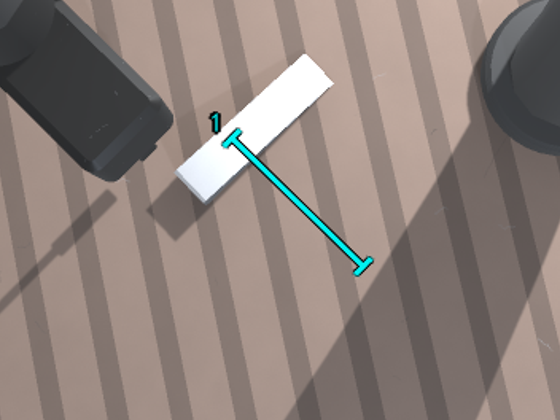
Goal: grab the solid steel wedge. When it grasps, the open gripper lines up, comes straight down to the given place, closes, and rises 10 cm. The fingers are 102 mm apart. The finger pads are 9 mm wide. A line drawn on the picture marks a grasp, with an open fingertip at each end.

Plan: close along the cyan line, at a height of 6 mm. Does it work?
No.
